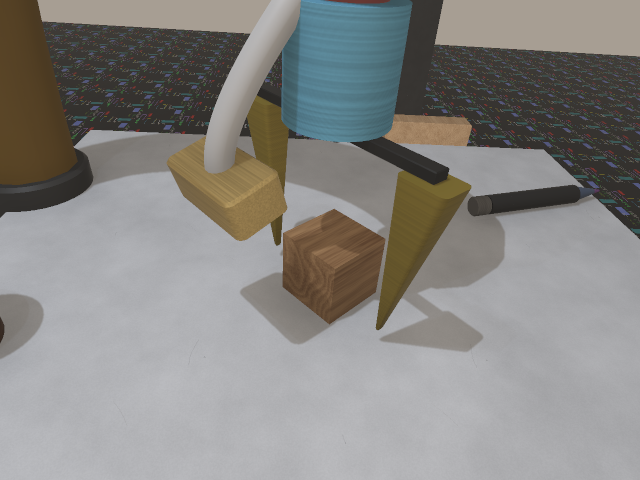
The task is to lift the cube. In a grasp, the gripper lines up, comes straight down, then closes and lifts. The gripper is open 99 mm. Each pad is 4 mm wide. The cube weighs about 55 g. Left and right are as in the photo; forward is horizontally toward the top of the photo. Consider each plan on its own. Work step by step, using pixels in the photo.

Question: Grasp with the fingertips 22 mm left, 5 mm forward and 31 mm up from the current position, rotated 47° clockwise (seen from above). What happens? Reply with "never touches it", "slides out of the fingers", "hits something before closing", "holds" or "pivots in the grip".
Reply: Open fingertips: [274, 291] and [303, 197]
Their height above the table: 42 mm
Way in: clear.
The fingers overlap it by 3 mm from their tips.
They meet a corner or a slope.
That's too steep for friction to hold.
Answer: slides out of the fingers

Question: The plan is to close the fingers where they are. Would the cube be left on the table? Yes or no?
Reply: Open fingertips: [278, 245] and [377, 327]
Their height above the table: 11 mm
Way in: clear.
The fingers overlap it by 34 mm from their tips.
Width at the pads: 45 mm
Once gripped, the pads press on it head-on.
Weight: about 55 g
Center of mass: [331, 264], 7 mm horizontally from the middle of where it's gripped
The pads can hold that.
Answer: No

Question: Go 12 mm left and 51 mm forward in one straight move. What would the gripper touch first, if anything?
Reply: Path of the gripper's tip: [322, 282] to [306, 236]
Height above the table: 11 mm to 11 mm
After 31 mm, a finger hits the cube at [363, 251].
Answer: The cube
